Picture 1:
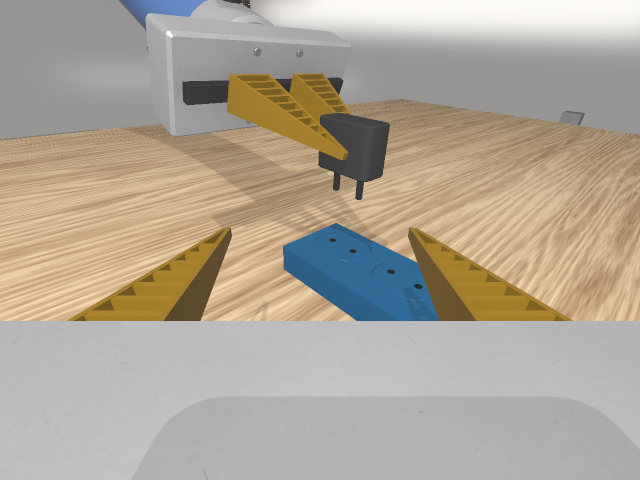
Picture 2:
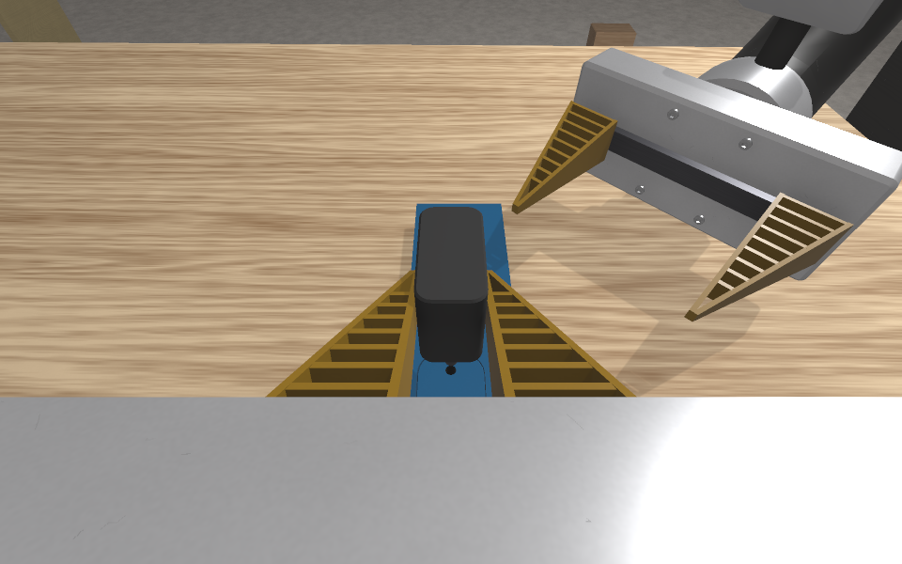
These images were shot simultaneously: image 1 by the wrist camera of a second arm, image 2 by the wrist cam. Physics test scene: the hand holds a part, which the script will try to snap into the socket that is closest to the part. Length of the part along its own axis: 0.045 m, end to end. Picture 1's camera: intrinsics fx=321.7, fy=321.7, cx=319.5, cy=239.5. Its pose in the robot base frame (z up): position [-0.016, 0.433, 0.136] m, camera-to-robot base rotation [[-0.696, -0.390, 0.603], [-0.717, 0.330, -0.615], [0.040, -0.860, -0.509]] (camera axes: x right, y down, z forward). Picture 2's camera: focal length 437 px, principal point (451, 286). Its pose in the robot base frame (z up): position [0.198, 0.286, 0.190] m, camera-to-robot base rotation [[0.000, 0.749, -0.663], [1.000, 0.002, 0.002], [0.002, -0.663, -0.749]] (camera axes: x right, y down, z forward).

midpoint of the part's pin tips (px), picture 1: (347, 194)
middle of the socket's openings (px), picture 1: (342, 245)
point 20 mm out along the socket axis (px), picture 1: (344, 219)
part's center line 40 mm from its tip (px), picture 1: (353, 128)
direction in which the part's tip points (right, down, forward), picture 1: [-0.04, 0.86, 0.51]
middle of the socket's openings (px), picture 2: (450, 389)
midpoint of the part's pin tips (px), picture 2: (451, 338)
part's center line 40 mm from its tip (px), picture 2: (451, 261)
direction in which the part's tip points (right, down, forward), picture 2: [0.00, 0.66, 0.75]
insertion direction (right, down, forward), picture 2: [0.00, 0.66, 0.75]
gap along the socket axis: 38.1 mm
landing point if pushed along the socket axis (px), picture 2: (450, 389)
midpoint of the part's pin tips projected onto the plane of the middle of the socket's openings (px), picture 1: (342, 245)
